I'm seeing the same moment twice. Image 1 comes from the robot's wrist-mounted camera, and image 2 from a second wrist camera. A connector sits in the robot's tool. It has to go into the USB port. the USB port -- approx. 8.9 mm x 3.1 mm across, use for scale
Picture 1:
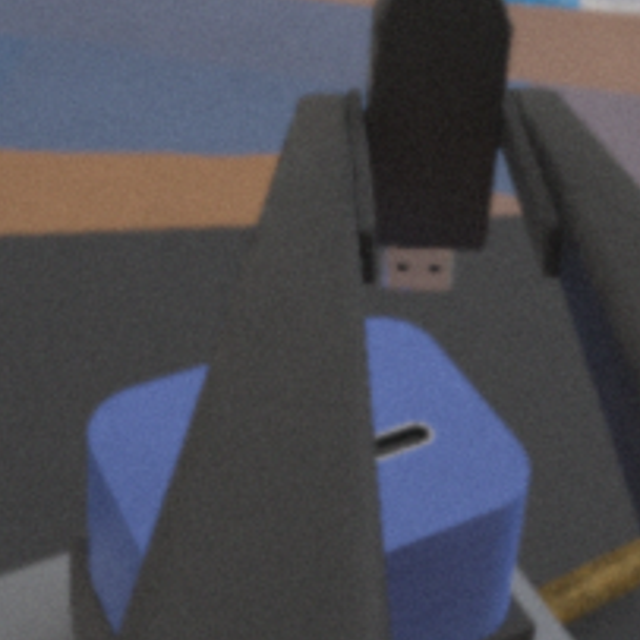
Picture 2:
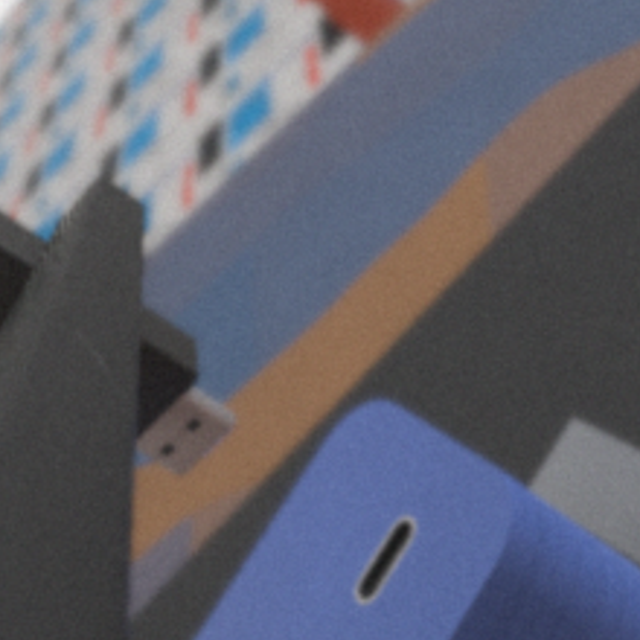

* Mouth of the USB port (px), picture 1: (397, 440)
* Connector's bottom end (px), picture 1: (415, 284)
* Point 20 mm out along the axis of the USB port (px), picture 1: (411, 310)
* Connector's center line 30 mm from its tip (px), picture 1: (438, 57)
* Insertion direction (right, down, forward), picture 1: [-0.08, 0.91, 0.42]
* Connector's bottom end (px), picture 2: (207, 445)
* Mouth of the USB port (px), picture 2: (385, 559)
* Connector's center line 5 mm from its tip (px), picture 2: (165, 419)
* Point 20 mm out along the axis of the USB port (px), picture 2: (236, 466)
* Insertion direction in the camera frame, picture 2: [0.72, 0.57, 0.39]
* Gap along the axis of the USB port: 23.9 mm
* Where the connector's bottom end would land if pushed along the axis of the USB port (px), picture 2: (387, 559)
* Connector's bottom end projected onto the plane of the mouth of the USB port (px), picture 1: (398, 441)
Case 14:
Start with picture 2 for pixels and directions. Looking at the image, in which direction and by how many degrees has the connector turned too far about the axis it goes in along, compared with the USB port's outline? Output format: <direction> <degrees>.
clockwise 26.4
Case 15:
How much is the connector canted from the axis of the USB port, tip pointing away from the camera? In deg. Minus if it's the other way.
0.0
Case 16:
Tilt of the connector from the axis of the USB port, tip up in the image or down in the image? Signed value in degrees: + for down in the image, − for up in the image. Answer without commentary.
-0.3
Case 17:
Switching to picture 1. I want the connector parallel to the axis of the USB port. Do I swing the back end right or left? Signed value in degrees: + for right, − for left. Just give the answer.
+0.2
